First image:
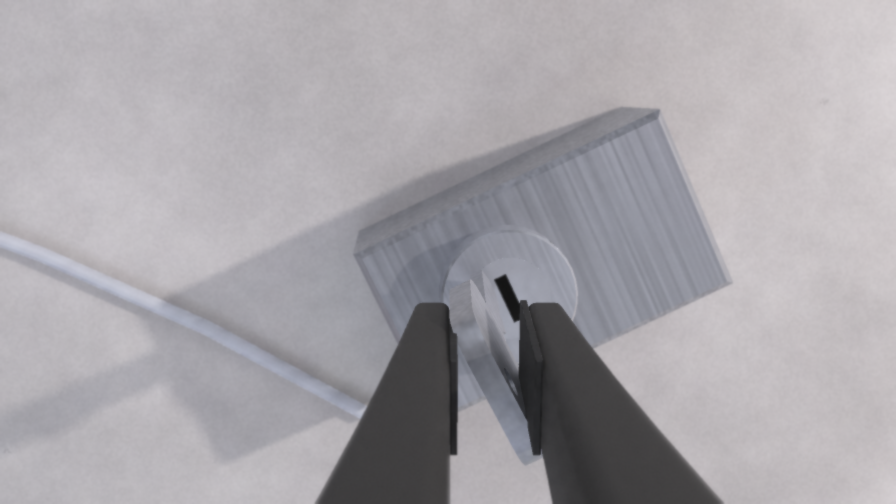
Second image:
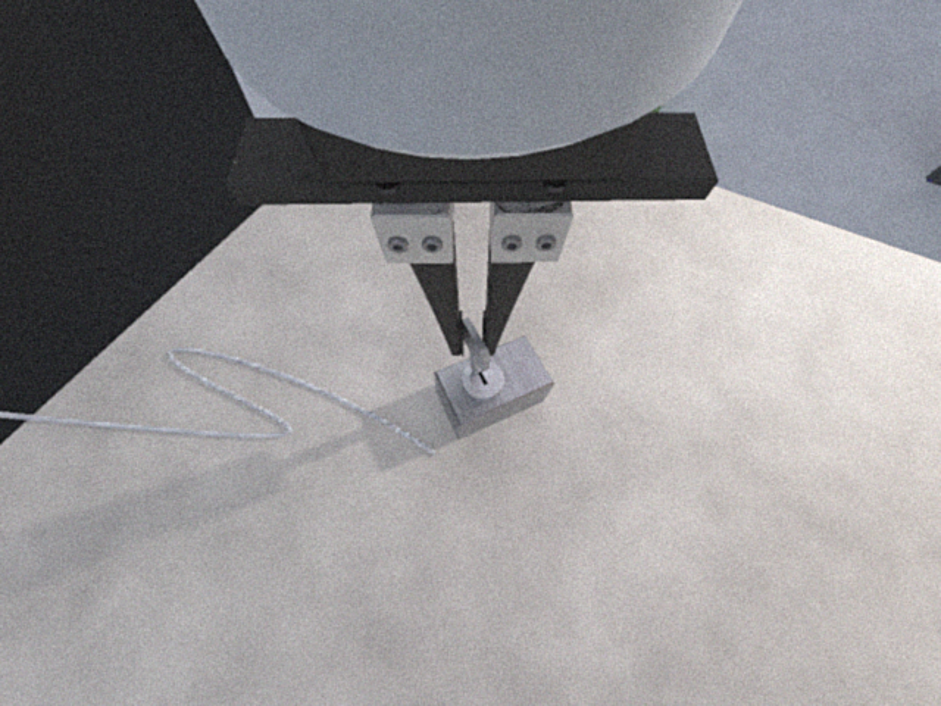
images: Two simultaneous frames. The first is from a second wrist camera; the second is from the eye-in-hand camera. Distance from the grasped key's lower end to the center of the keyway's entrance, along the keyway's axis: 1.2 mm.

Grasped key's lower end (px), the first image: x=486, y=288
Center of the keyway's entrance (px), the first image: x=510, y=298
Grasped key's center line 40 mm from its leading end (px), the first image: x=498, y=372
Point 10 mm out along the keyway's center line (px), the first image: x=517, y=311
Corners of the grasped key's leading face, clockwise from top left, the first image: x=477, y=284, x=488, y=279, x=495, y=291, x=484, y=297
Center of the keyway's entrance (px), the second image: x=482, y=378
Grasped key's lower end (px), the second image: x=475, y=373
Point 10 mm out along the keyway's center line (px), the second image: x=484, y=370
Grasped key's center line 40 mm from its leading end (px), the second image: x=475, y=344
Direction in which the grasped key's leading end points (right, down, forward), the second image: [0.01, 0.39, 0.92]
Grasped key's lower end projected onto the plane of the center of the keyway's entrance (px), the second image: x=475, y=374
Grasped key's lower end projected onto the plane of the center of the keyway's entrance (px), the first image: x=485, y=287
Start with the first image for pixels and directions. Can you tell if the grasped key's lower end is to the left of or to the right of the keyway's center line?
Left
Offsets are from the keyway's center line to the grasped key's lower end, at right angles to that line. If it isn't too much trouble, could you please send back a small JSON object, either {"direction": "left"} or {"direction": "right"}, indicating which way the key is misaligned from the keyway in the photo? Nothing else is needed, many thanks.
{"direction": "left"}
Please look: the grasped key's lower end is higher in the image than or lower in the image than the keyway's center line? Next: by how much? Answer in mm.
Higher, 2.1 mm
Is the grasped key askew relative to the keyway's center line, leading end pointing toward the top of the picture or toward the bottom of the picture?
Up
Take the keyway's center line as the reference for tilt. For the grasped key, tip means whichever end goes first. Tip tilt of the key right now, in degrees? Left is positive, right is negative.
-3°
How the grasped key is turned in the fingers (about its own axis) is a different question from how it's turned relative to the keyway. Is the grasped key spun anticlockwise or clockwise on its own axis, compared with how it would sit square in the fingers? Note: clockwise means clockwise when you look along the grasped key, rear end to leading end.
Anticlockwise
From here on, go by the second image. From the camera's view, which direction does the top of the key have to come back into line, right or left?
Right
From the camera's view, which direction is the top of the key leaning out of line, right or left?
Left
